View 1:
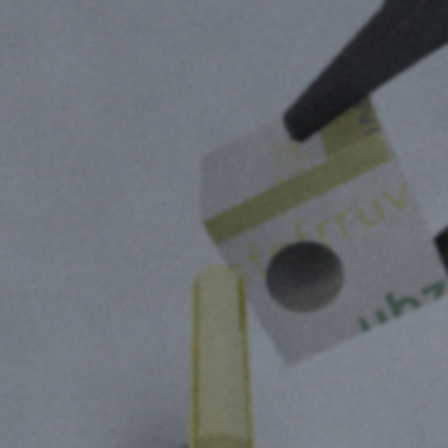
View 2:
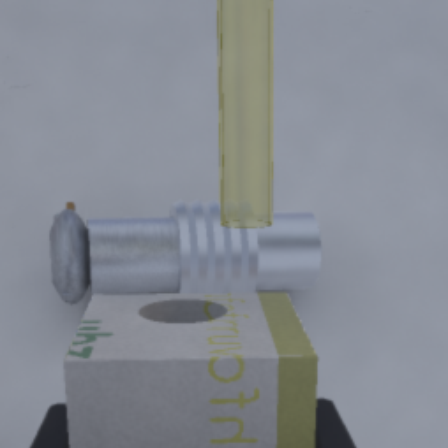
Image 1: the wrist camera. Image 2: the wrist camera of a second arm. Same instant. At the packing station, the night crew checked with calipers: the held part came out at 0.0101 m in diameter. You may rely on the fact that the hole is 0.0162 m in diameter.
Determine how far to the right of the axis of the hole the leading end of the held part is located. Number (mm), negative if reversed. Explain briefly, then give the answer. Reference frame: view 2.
Tip at (246, 224), hole at (182, 310)
Gap along the axis ≈ 13.4 mm
Pushed straight in, it lands at (246, 291)
Its miss has a component of 63.1 px to the right
Scale that way ≈ 5.28 px/mm
Offset = 63.1 / 5.28 = 12.0 mm
So: 12.0
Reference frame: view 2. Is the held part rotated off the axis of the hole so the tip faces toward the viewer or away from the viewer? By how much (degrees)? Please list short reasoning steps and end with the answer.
If it were straight, the held part would be seen about 80° from end-on
It's seen about 81° from end-on
Its tail end leans 81 - 80 = 1° away from the viewer, so its tip points toward the viewer
So: toward, 1°
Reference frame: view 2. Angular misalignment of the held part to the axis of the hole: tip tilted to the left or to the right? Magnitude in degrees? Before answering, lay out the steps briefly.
Tip at (246, 224)
30 mm back along its center line: (245, 58)
If it were straight, that would be at (247, 58)
The difference has a component of 2.2 px to the left
At about 5.54 px/mm, that's 2.2 / 5.54 = 0.4 mm
Its tail end leans asin(0.4 / 30) = 1° that way, so its tip points to the right
So: right, 1°
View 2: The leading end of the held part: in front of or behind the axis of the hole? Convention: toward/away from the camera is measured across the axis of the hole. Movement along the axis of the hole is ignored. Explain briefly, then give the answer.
View 2: tip at (246, 224), hole at (182, 310)
View 1: tip at (218, 287), hole at (304, 277)
Let g be the gap along the axis, d the offset away from view 2's camera, and s the offset to the right in view 2
s ≈ 12.0 mm
In view 2 it looks 16.5 mm out along the axis: 0.96 g + 0.27 d - 0.01 s = 16.5
In view 1 it looks -16.5 mm across the axis (right is positive): -0.96 d - 0.26 s = -16.5
Solving: g = 13.4 mm, d = 13.9 mm
So: behind
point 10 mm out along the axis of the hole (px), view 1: (308, 300)
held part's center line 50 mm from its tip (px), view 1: (222, 441)
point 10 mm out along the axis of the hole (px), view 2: (181, 256)
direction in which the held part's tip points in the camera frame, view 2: [0.01, 0.95, 0.31]
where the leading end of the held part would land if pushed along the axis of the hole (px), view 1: (217, 256)
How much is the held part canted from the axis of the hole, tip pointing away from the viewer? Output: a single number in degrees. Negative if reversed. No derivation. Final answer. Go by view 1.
-1
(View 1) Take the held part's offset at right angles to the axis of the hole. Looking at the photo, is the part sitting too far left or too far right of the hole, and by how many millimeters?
Too far left, 17.1 mm
